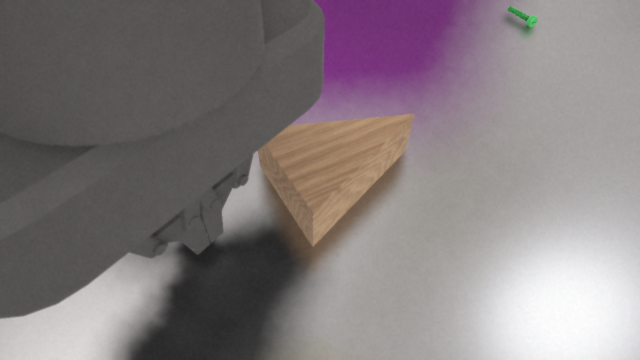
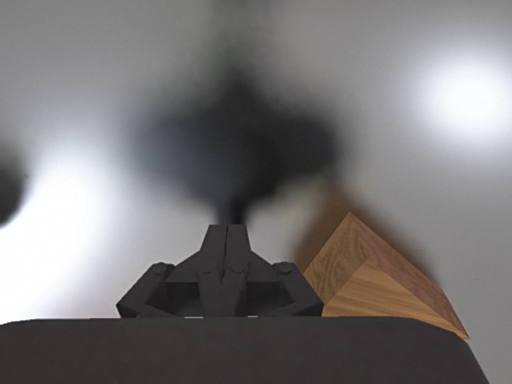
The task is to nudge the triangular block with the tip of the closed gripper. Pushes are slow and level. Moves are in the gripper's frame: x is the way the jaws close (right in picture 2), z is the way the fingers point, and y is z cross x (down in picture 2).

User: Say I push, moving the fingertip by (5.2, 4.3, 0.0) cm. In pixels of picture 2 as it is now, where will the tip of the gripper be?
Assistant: (339, 305)

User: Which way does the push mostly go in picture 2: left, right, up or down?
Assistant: right

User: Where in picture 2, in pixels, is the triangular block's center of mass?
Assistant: (370, 290)

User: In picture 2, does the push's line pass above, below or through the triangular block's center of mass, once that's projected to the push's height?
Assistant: Below it

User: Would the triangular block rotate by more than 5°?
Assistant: Yes.

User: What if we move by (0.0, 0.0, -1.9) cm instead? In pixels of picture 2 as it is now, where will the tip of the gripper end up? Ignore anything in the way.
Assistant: (225, 280)

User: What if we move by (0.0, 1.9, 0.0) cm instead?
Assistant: (231, 273)
